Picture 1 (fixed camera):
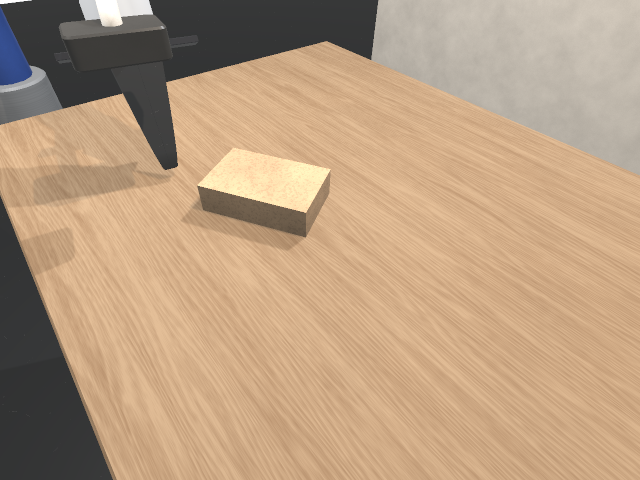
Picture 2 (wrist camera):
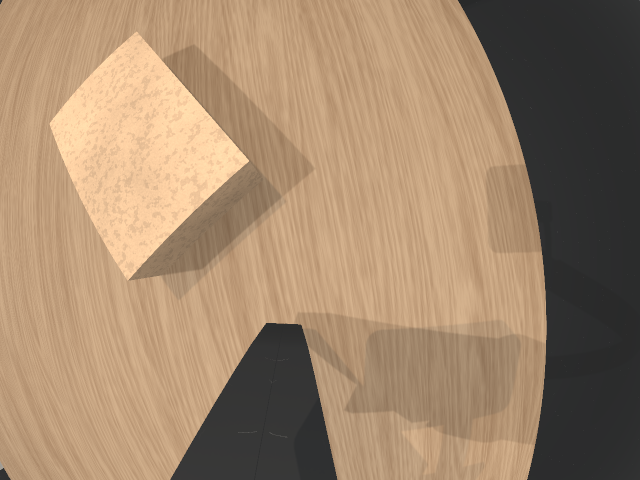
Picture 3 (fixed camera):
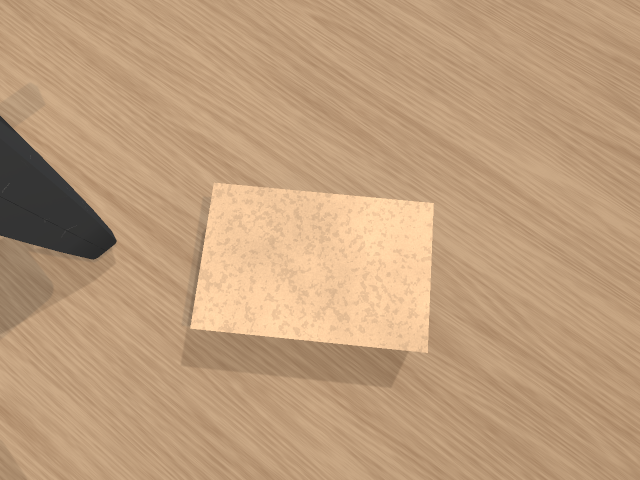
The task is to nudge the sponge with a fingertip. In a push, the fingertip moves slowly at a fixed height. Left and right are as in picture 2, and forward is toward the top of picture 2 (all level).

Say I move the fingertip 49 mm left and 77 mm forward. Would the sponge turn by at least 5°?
Yes.
